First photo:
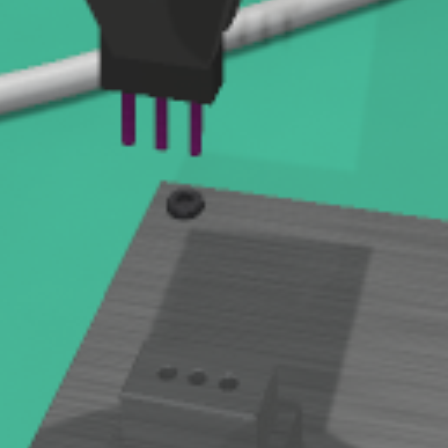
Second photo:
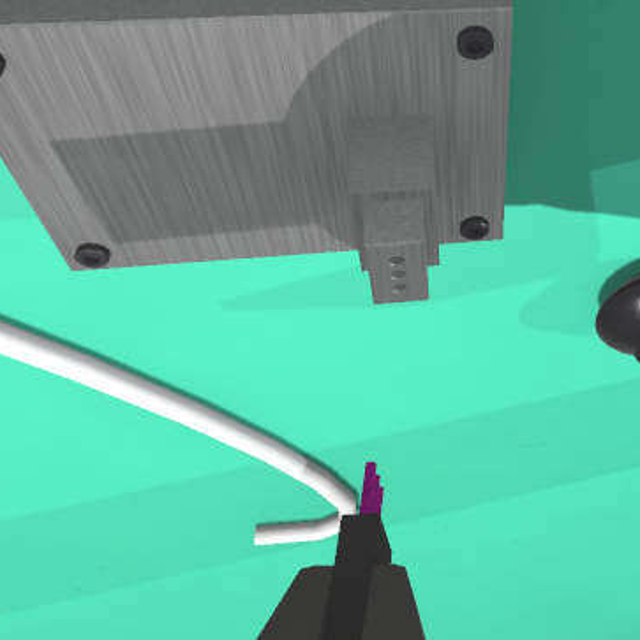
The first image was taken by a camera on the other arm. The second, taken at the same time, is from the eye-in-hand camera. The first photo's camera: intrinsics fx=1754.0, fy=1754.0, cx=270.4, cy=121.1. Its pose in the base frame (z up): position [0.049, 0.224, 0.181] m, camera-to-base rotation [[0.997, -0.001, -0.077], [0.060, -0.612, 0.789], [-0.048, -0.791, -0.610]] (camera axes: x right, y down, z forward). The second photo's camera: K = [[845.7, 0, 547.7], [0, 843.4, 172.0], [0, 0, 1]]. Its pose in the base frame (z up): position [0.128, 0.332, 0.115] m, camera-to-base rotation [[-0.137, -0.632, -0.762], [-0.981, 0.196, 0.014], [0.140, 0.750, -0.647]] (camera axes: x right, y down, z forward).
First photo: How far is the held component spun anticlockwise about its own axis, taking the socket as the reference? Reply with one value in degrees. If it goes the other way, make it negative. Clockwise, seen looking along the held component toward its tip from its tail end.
3
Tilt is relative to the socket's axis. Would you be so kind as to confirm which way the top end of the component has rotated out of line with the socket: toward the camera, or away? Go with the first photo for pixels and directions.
Away
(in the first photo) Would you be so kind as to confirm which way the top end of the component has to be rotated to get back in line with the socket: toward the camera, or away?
Toward
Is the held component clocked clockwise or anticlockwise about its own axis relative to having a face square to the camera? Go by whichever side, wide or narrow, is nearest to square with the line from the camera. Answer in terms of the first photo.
clockwise
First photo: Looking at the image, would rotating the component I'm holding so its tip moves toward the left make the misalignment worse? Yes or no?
Yes
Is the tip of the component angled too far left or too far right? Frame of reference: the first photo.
Too far left
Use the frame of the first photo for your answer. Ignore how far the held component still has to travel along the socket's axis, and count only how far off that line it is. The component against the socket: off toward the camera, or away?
away
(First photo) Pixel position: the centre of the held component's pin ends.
(161, 147)
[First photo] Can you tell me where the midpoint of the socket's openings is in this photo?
(197, 377)
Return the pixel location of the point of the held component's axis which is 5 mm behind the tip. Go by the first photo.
(161, 105)
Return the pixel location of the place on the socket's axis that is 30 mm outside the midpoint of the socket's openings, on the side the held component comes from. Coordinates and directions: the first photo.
(175, 164)
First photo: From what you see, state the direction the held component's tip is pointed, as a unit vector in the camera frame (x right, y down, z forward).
[-0.03, 0.85, 0.52]
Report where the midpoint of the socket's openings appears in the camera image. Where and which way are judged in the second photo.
(398, 275)
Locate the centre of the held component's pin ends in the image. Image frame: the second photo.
(375, 476)
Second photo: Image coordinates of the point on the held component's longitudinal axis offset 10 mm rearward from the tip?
(364, 557)
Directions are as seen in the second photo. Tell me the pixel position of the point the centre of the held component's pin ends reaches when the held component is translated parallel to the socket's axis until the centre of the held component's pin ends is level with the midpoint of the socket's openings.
(373, 287)
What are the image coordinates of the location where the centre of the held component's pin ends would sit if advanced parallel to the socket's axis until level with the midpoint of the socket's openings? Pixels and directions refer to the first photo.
(184, 349)
